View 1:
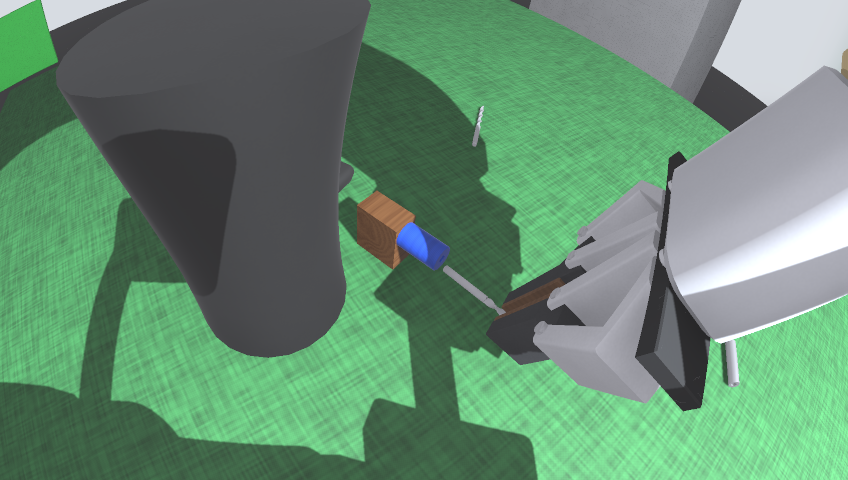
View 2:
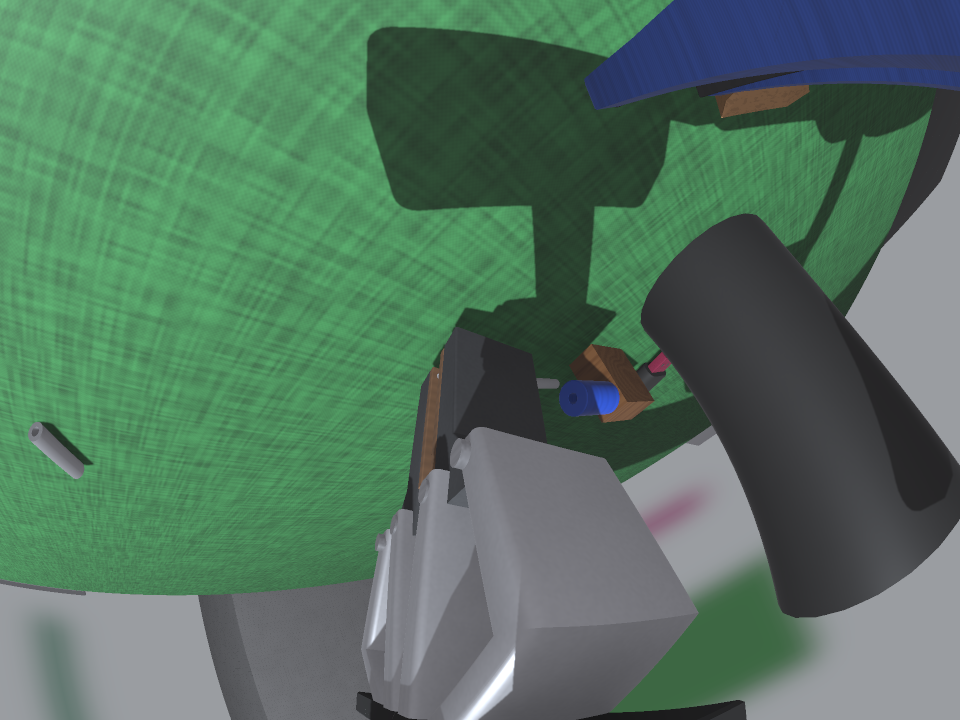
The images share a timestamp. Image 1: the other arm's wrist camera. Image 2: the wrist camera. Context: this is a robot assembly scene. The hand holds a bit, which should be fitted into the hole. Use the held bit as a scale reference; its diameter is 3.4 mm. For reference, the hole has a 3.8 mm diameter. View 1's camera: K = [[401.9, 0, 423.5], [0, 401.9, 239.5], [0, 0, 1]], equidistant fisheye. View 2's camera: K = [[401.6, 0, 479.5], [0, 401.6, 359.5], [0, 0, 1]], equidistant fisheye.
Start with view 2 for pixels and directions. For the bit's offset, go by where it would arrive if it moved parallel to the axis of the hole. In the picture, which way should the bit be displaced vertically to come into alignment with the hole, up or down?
Down

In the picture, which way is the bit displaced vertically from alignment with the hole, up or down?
Up

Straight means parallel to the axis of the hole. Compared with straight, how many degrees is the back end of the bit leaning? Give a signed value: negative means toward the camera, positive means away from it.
-10.1°

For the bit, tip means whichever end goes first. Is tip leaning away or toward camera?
away

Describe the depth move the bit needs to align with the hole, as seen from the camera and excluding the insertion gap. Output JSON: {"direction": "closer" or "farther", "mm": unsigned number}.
{"direction": "closer", "mm": 6.5}
